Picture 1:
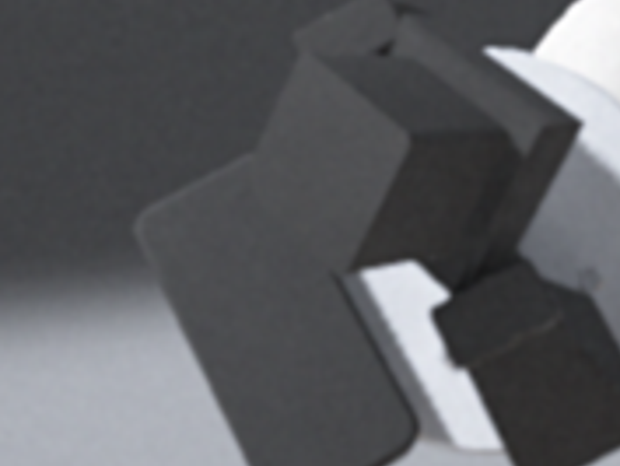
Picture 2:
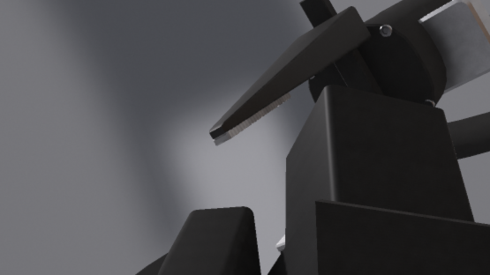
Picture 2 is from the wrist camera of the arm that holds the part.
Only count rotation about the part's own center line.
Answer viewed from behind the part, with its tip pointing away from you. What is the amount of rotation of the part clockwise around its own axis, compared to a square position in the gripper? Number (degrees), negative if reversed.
25.7

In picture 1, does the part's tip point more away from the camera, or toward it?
toward
